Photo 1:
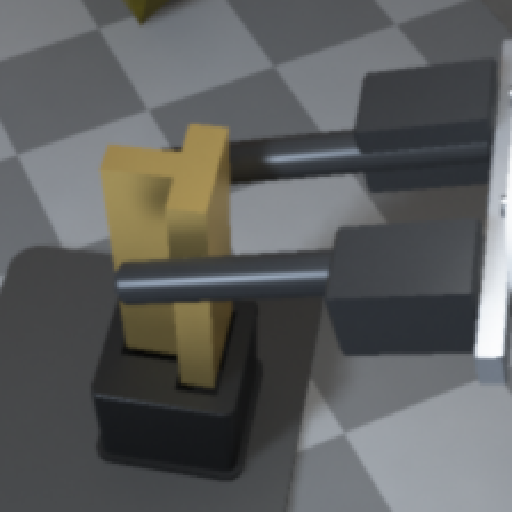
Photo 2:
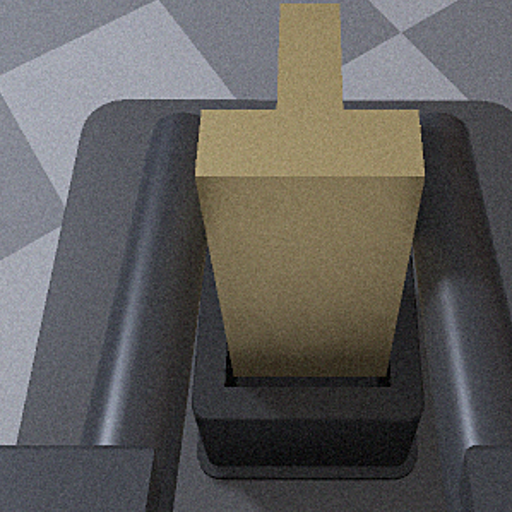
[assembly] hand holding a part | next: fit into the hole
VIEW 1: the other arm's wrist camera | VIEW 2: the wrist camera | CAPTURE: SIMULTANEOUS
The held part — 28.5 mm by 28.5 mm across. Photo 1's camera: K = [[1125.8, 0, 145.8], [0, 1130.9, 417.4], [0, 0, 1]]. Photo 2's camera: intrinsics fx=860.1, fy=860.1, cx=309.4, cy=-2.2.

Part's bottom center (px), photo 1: (176, 341)
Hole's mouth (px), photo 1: (175, 345)
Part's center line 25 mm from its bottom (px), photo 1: (171, 288)
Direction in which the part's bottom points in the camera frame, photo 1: [0.08, 0.53, 0.84]
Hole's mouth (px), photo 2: (308, 304)
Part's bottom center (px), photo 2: (309, 302)
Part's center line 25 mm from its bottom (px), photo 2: (309, 245)
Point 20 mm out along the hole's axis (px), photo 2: (308, 261)
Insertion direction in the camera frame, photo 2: [-0.01, 0.66, 0.75]
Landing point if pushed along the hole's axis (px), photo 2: (309, 305)
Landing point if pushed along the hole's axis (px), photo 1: (176, 345)

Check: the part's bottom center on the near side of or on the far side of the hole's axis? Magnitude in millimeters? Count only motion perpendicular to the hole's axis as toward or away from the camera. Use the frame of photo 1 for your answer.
0.3 mm to the far side

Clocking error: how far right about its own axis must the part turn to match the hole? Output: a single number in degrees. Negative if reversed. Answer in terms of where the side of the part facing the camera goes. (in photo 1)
0.0
